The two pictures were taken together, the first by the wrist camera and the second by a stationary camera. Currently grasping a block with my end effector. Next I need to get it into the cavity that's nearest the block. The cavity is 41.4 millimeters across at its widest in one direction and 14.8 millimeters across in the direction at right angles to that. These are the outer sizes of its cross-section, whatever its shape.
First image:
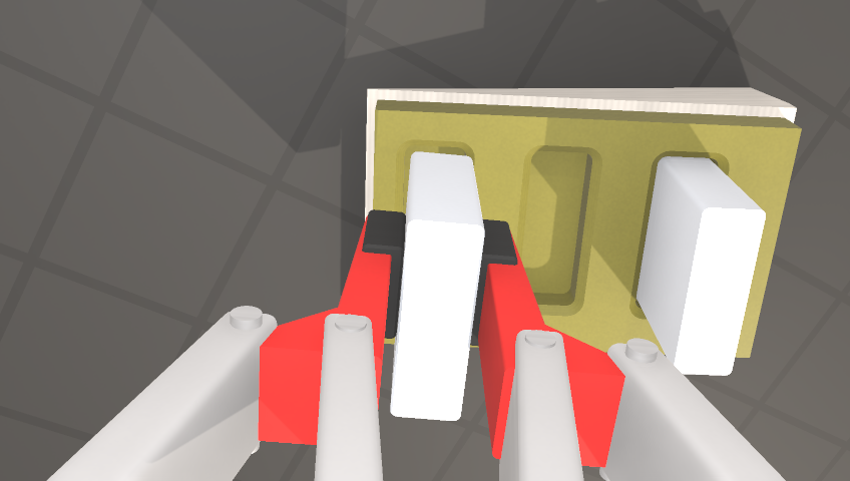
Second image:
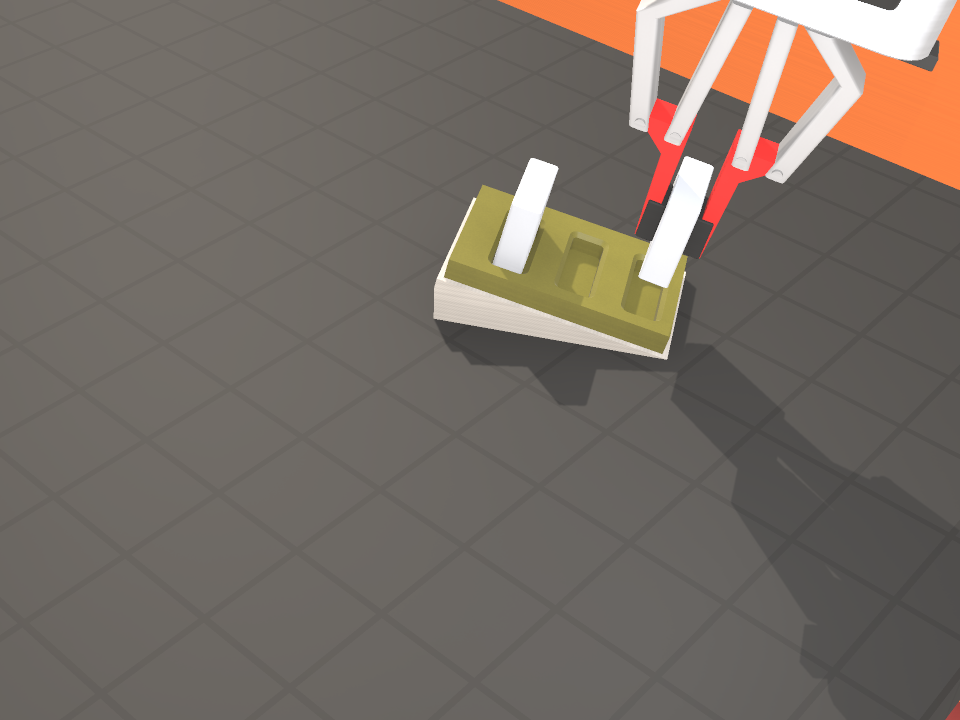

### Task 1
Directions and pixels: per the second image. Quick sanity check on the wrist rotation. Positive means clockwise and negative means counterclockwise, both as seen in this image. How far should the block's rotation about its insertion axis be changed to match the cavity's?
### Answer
-3°
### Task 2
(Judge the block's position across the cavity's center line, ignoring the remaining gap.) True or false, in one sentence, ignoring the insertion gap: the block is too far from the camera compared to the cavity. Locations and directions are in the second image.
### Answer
False, it is not too far from the camera.
